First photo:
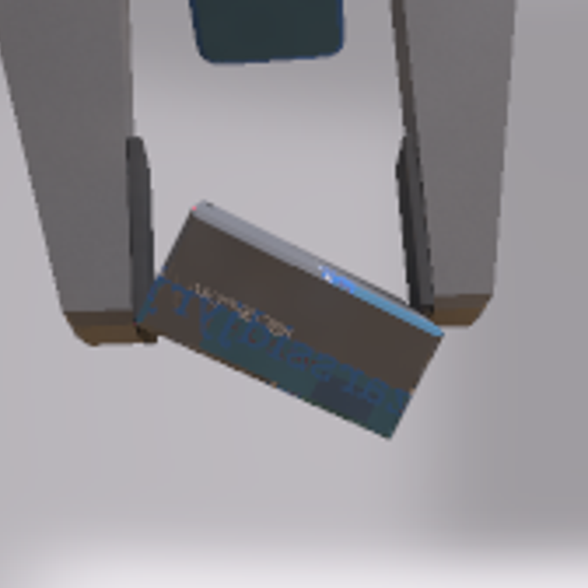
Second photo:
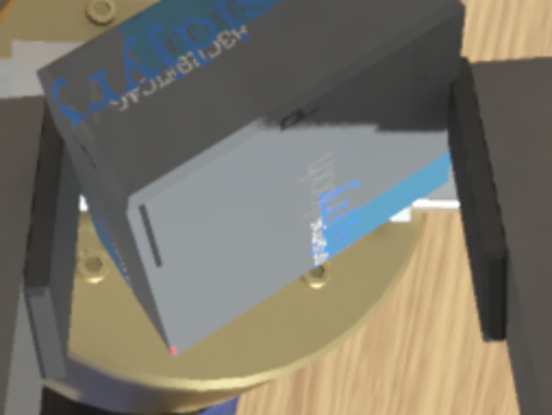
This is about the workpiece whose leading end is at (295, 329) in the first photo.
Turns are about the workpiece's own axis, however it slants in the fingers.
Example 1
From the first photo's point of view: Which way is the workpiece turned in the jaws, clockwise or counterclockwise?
clockwise

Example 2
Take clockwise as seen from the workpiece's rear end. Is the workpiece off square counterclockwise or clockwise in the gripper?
counterclockwise

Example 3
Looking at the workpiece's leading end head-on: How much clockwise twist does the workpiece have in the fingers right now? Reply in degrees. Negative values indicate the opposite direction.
29

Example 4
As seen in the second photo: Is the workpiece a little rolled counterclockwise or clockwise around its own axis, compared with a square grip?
counterclockwise
